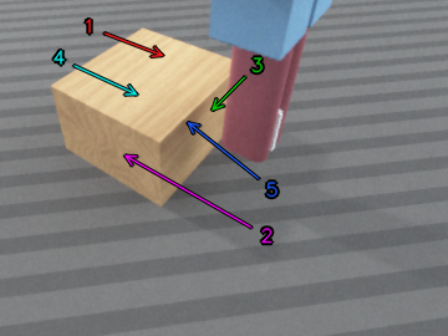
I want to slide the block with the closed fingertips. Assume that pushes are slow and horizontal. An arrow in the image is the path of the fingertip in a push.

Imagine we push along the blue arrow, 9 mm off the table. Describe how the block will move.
It slides, and turns counterclockwise by about 10° (seen from above).

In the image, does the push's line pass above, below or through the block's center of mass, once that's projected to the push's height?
Above it

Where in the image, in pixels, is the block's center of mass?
(151, 107)

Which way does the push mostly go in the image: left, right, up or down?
left

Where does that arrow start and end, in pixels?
From (258, 178) to (188, 123)
